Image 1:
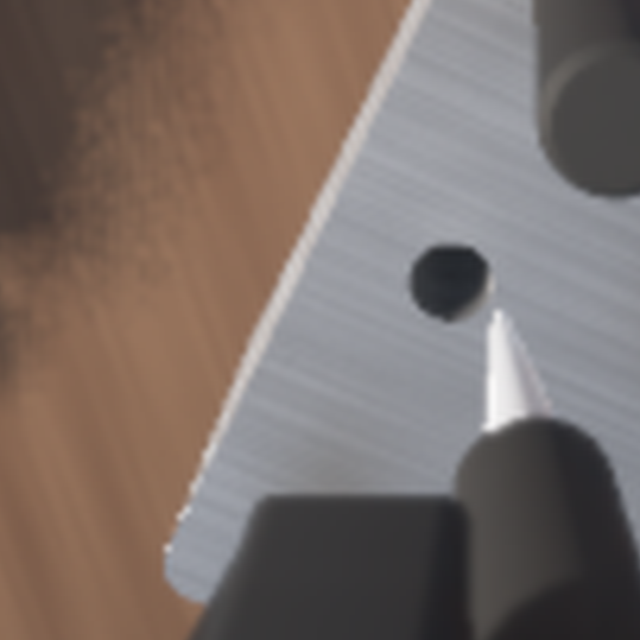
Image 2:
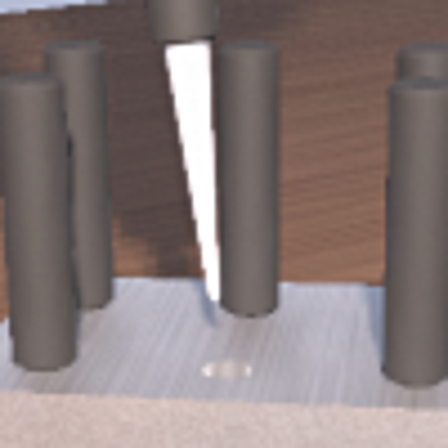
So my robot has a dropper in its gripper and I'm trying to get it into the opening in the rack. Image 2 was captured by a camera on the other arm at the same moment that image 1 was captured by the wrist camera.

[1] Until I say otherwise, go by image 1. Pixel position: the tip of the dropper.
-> (500, 317)

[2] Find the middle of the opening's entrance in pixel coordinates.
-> (451, 282)

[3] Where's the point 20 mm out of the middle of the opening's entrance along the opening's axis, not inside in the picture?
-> (442, 355)

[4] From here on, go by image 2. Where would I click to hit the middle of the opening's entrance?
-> (227, 370)

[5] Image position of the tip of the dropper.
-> (214, 296)

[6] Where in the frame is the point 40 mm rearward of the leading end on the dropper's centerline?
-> (189, 67)

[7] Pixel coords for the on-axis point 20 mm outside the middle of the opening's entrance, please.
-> (225, 260)

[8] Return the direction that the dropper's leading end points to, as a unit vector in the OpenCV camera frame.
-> [0.11, 0.94, 0.32]

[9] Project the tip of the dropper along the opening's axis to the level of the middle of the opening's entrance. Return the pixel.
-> (215, 360)

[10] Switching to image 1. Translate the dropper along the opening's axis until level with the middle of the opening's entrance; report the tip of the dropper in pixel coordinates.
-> (502, 276)

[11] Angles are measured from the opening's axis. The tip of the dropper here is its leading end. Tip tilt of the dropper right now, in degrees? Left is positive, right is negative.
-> +3°

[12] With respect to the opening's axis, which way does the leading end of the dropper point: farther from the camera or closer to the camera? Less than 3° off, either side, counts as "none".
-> farther

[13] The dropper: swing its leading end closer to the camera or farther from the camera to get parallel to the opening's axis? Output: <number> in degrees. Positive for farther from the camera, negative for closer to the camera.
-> -4

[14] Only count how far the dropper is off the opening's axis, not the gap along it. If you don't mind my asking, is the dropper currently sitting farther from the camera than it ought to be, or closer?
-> closer

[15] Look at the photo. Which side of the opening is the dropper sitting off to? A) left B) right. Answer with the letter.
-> B

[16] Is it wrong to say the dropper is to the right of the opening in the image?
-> No

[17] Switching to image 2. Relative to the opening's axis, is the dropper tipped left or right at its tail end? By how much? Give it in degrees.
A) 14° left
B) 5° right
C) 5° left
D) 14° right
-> C
